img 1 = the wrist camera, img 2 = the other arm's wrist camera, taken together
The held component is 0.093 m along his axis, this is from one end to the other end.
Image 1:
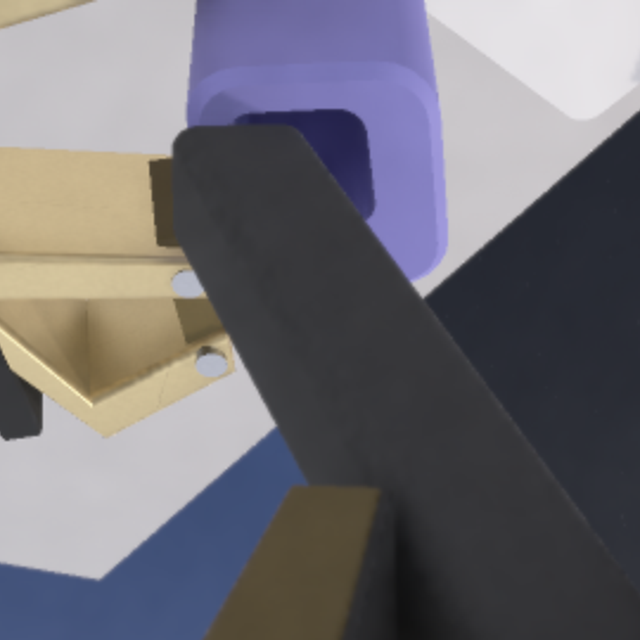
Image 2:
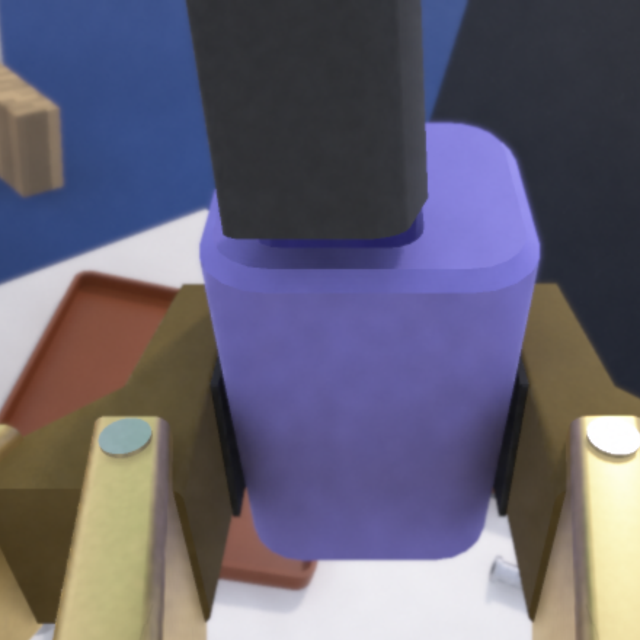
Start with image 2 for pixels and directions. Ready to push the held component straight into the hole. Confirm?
No. Swing the held component's back end 3° to the right and 19° toward the viewer, pivoting on its tip. Roll it 12° anticlockwise, as seen from its back end. Shift the held component 0.8 mm to the right and 7.2 mm away from the viewer. Then slide it straight in.
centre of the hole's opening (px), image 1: (304,172)
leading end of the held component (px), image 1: (239,189)
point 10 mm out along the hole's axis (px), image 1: (304,223)
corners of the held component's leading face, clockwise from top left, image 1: (170,125), (307,123), (301,244), (174,252)
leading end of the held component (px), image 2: (330,212)
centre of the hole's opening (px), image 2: (338,198)
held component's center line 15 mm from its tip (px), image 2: (312,18)
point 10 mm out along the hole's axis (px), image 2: (334,97)
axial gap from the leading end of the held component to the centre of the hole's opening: 3.2 mm
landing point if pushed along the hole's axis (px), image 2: (331,243)
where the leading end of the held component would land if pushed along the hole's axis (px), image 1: (240,172)
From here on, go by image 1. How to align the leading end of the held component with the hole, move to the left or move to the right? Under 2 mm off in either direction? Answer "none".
right
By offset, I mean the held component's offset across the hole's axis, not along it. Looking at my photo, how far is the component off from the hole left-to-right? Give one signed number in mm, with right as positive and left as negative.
-7.2 mm
